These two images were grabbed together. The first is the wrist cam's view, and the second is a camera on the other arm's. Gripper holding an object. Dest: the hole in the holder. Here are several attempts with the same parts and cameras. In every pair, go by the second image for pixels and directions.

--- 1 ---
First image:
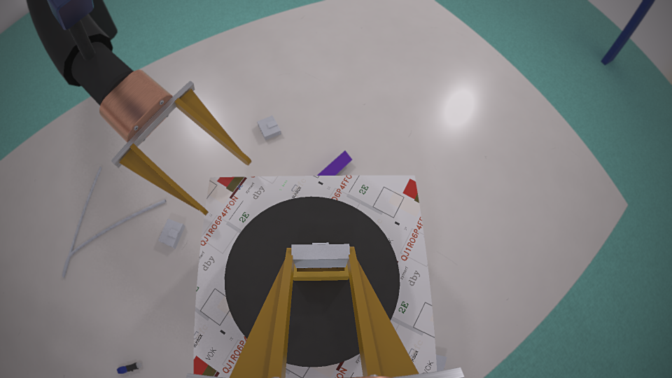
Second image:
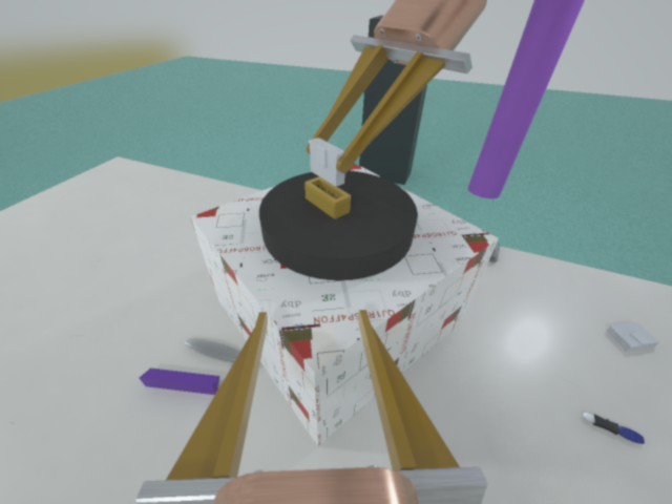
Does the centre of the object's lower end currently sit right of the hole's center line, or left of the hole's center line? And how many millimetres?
0.0 mm
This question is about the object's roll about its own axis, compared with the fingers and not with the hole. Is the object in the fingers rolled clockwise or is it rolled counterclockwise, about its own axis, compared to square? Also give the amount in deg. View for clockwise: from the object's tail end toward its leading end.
0°
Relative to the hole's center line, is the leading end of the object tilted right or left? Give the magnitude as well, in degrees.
0°
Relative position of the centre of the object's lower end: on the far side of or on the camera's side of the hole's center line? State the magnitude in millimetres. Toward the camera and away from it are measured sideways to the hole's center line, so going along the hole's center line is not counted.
0.0 mm
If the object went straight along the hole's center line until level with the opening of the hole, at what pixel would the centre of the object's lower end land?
(327, 188)

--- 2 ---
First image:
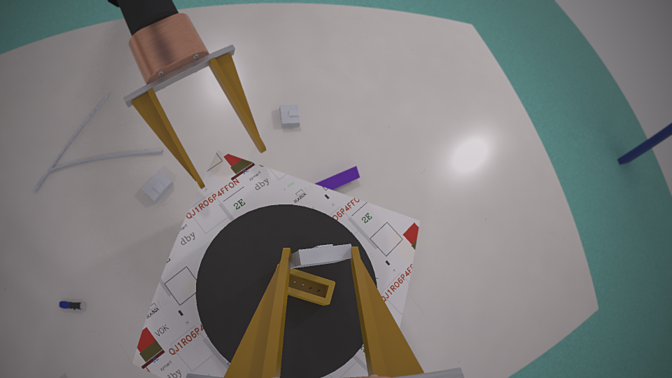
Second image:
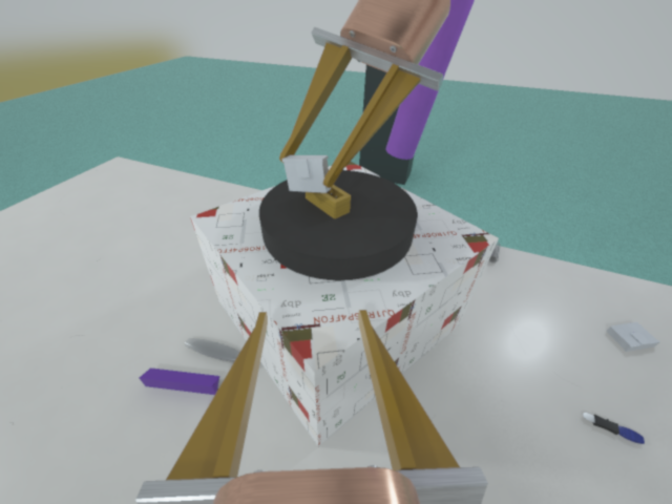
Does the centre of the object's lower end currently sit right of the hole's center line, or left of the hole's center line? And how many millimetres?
Left, 13.8 mm
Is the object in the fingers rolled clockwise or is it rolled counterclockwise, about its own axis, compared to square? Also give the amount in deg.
Counterclockwise, 9°
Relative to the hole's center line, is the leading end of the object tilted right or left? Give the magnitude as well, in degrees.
Right, 7°
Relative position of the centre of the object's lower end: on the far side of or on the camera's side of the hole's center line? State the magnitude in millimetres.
Camera's side, 10.3 mm
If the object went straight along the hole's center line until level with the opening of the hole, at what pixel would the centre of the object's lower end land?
(310, 195)
